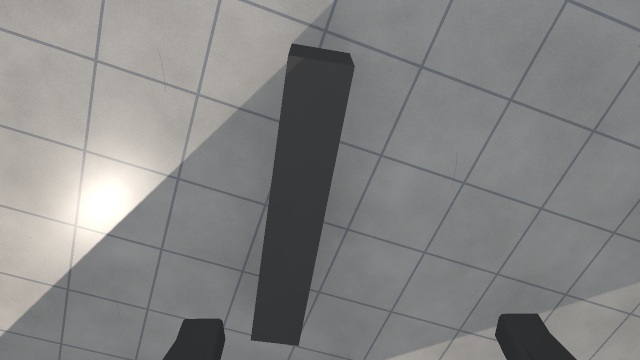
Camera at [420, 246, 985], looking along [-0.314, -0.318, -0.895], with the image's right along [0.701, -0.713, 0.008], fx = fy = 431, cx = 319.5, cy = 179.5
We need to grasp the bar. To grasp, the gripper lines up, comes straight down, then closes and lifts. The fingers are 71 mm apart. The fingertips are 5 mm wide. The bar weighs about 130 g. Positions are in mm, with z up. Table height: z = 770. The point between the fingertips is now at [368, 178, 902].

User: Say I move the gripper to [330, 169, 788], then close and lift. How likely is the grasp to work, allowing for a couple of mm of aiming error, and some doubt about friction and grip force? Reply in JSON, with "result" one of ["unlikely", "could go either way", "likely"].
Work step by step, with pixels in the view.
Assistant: Open fingertips: [234, 214] and [367, 212]
Their height above the table: 18 mm
Way in: clear.
The fingers overlap it by 12 mm from their tips.
Width at the pads: 29 mm
Once gripped, the pads press on it about 10° from head-on.
Weight: about 130 g
Center of mass: [295, 210], 1 mm horizontally from the middle of where it's gripped
The pads can hold that.
Answer: {"result": "likely"}

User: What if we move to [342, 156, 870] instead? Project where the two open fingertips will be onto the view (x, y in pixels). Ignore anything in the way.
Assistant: [244, 333] and [440, 330]

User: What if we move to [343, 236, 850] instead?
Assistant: [75, 168] and [281, 164]

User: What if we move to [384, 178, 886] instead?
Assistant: [272, 255] and [523, 251]

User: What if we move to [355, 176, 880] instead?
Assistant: [217, 303] and [440, 300]

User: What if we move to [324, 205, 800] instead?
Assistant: [164, 190] and [310, 187]
